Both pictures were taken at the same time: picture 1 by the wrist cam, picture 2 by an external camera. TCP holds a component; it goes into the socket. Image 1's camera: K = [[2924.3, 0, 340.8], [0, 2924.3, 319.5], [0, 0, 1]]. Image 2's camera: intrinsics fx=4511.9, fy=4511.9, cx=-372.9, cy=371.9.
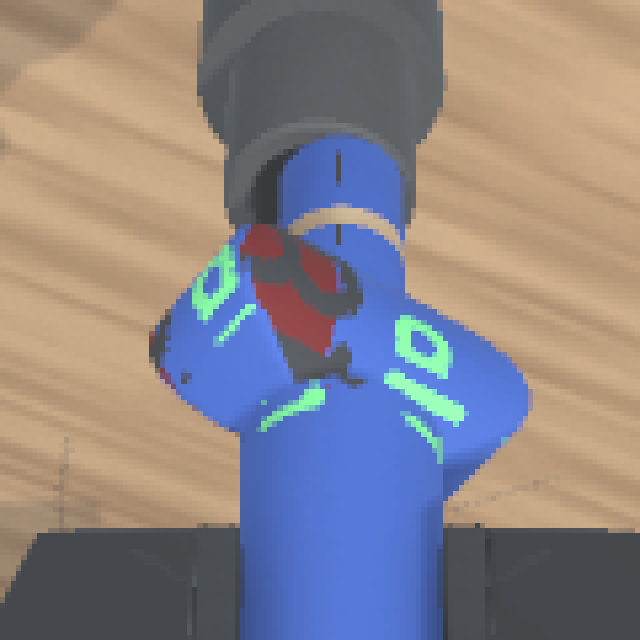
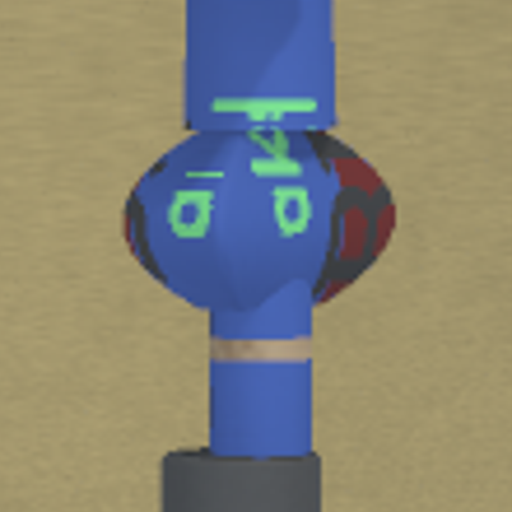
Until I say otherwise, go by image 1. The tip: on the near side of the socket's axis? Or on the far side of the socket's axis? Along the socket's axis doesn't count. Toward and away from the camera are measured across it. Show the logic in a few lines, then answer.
Image 1: tip at (341, 182), socket at (320, 201)
Image 2: tip at (260, 453), socket at (241, 453)
Let g be the gap along the axis, d the offset away from image 1's camera, and s the offset to the right in image 1
s ≈ 1.3 mm
In image 1 it looks -1.1 mm out along the axis: 0.62 g + 0.78 d = -1.1
In image 2 it looks 0.0 mm out along the axis: 1.0 g + 0.01 d - 0.09 s = 0.0
Solving: g = 0.1 mm, d = -1.5 mm
Answer: near side
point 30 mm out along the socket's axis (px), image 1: (316, 553)
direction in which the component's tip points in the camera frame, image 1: [0.00, -0.65, 0.76]
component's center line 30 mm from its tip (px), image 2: (259, 42)
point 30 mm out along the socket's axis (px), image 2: (239, 45)
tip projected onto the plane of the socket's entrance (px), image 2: (260, 455)
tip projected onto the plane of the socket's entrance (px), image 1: (341, 181)
